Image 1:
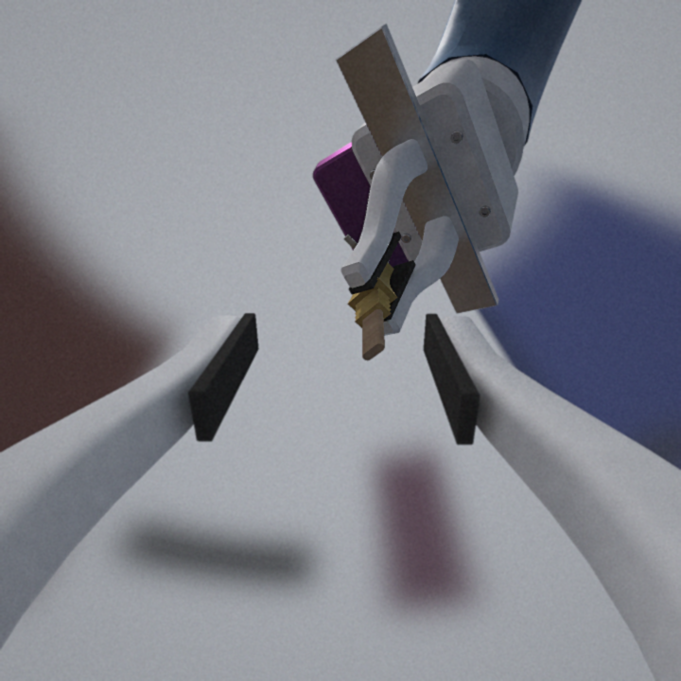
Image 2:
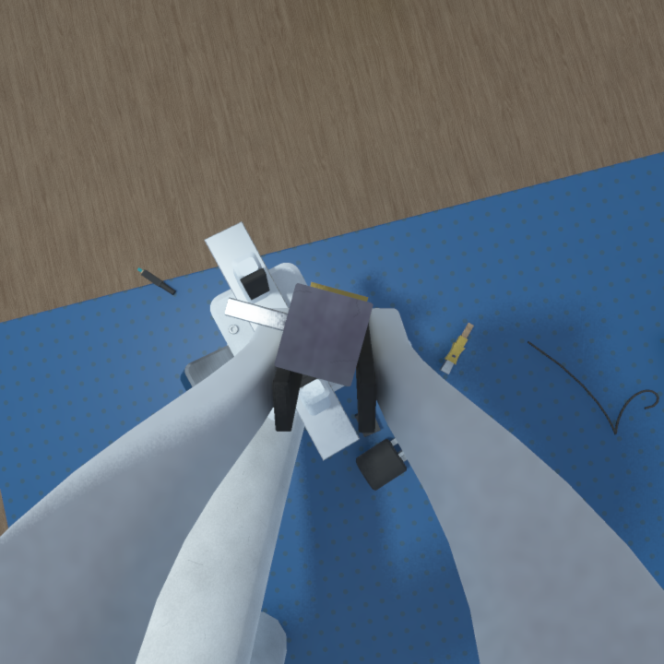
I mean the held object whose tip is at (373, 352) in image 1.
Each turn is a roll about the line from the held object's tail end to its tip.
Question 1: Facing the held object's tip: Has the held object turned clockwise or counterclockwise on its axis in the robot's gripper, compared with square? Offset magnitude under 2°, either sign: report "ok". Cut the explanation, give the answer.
Counterclockwise

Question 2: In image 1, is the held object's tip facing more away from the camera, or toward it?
Toward

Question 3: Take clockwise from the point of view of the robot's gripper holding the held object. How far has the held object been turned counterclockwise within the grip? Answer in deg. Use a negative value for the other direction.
-15

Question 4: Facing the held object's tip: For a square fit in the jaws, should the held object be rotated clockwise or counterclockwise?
Clockwise
